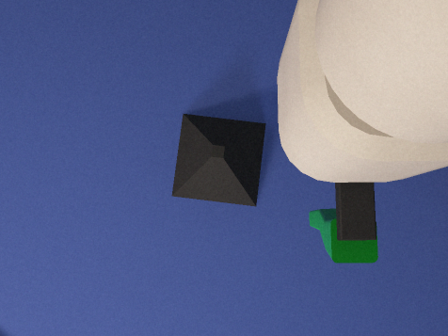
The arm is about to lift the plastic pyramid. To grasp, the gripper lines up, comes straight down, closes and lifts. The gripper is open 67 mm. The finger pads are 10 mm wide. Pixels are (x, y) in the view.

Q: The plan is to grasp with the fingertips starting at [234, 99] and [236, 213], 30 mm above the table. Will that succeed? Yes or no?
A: No
